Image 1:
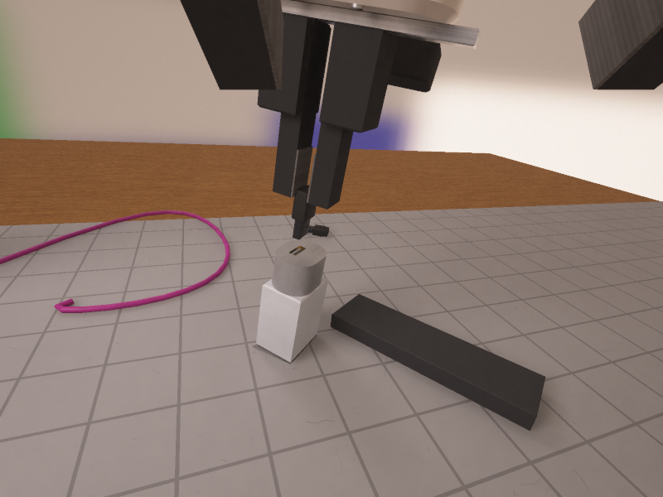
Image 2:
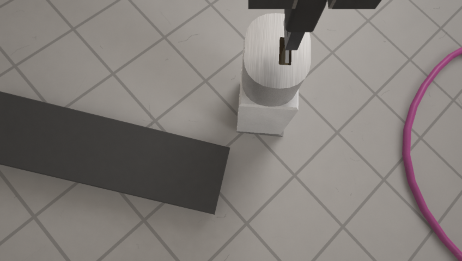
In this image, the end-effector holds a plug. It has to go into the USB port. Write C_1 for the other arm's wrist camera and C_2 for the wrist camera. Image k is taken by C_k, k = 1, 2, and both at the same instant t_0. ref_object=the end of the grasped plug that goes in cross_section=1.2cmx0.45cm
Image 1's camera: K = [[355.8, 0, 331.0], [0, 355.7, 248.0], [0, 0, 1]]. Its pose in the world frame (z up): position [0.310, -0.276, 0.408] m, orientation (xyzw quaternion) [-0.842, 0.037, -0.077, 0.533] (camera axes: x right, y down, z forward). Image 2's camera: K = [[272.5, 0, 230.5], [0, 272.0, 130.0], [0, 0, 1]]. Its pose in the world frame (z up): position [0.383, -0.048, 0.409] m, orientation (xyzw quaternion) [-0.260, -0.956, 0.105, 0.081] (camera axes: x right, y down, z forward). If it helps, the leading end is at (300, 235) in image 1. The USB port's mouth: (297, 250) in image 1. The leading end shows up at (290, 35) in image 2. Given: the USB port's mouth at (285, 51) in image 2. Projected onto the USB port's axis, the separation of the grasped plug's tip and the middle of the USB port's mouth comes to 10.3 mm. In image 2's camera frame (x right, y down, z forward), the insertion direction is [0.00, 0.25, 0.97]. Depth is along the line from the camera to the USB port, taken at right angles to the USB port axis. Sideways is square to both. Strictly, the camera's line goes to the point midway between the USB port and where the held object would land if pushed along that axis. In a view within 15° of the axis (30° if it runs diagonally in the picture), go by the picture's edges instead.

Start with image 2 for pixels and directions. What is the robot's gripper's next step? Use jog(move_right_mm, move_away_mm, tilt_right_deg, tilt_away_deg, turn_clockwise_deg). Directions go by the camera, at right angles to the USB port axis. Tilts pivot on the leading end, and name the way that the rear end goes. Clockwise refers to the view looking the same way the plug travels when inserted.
jog(0.2, 0.1, 0, 0, 4)
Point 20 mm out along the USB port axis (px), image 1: (302, 220)
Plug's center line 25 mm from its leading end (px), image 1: (306, 196)
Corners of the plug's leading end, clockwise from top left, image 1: (292, 237), (301, 231), (308, 233), (298, 240)
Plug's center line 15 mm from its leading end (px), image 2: (300, 7)
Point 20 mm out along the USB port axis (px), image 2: (297, 18)
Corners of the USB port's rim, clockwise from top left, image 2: (279, 36), (291, 37), (291, 65), (278, 64)
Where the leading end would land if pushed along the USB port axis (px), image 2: (284, 51)
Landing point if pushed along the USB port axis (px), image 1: (298, 250)
